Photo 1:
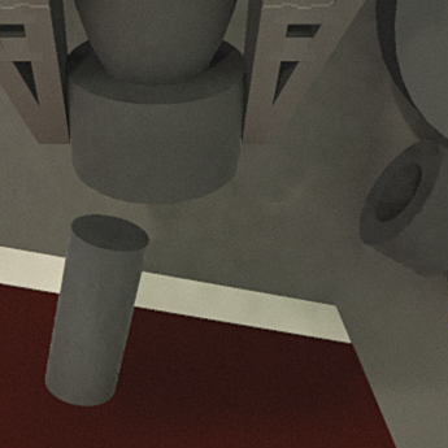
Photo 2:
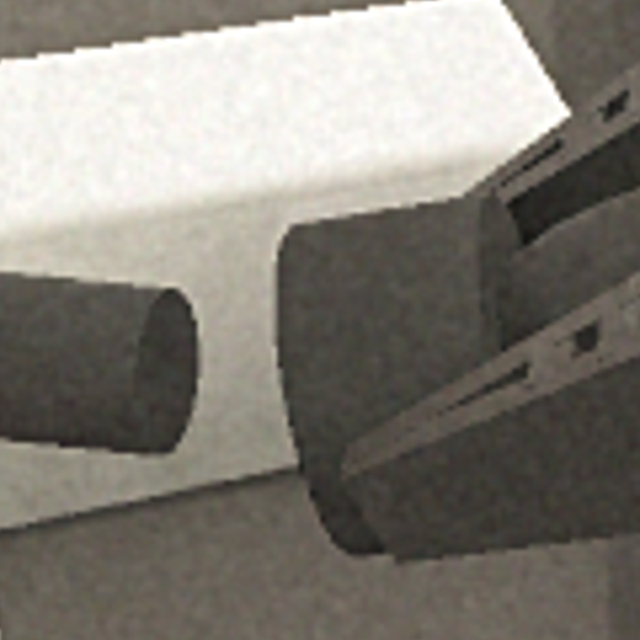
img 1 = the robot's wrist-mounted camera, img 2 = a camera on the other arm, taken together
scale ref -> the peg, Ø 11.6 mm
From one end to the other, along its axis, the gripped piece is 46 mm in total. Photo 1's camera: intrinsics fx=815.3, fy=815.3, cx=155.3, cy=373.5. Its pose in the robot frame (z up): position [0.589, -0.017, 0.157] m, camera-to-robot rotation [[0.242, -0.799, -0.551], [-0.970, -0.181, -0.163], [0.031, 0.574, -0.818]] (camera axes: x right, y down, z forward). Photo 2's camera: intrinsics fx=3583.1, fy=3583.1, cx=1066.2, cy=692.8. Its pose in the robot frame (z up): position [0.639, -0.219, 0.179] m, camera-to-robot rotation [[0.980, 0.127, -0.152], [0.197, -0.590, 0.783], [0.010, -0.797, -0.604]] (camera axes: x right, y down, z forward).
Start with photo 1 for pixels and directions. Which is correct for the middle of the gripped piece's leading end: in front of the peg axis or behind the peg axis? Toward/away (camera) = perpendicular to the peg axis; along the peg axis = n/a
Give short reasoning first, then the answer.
Photo 1: leading end at x=155, y=159, peg at x=110, y=232
Photo 2: leading end at x=324, y=391, peg at x=167, y=372
Let g be the gap along the axis, d the offset away from photo 1's camera, and s the offset to the right in photo 1
s ≈ 4.1 mm
In photo 1 it looks 10.7 mm out along the axis: 0.91 g + 0.42 d - 0.01 s = 10.7
In photo 2 it looks 0.2 mm across the axis (down is positive): 0.88 d + 0.48 s = 0.2
Solving: g = 12.7 mm, d = -2.0 mm
So: in front
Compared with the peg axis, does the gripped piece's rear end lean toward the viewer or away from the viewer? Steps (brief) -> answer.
If it were straight, the gripped piece would be seen about 70° from end-on
It's seen about 60° from end-on
Its rear end leans 70 - 60 = 10° toward the viewer, so its leading end points away from the viewer
So: toward
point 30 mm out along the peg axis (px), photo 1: x=153, y=17
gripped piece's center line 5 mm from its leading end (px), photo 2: x=397, y=380
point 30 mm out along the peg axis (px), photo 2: x=592, y=415
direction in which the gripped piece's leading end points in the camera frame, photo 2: [-0.99, 0.15, 0.05]
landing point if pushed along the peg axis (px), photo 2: x=141, y=373
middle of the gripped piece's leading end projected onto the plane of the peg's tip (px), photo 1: x=137, y=244
